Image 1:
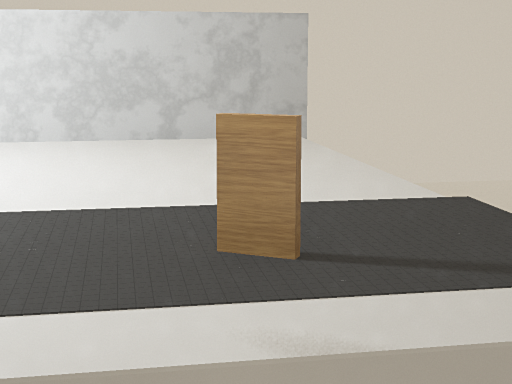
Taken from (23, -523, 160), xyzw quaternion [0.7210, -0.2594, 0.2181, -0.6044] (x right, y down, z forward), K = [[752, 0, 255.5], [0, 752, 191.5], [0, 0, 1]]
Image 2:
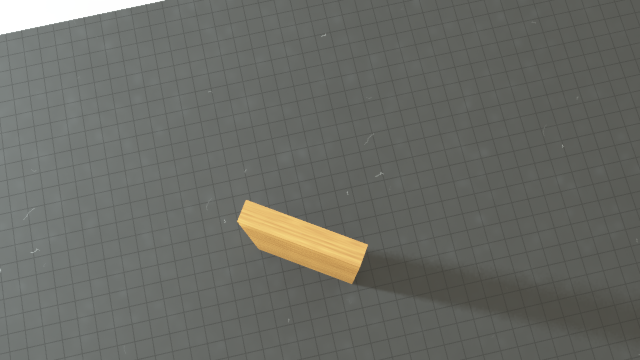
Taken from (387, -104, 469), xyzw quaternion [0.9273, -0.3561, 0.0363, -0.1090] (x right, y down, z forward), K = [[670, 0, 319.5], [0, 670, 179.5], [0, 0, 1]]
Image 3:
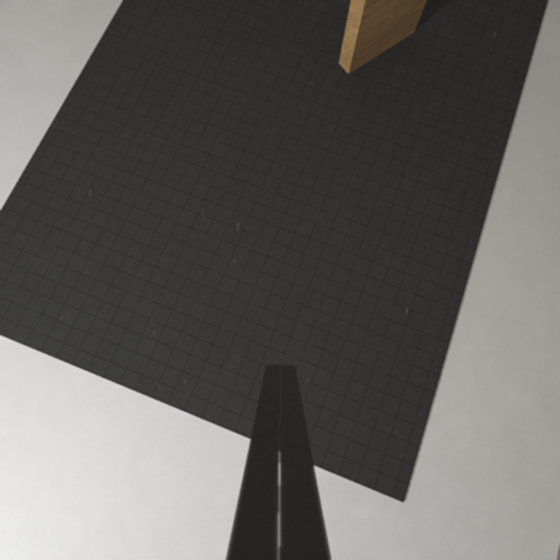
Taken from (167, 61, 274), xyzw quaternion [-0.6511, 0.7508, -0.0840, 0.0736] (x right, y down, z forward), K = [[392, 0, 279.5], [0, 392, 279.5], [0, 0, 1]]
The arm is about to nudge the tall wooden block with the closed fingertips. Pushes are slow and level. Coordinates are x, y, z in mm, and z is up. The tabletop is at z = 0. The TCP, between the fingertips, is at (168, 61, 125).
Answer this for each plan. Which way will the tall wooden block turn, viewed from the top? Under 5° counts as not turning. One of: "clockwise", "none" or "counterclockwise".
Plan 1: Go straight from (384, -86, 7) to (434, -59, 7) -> counterclockwise
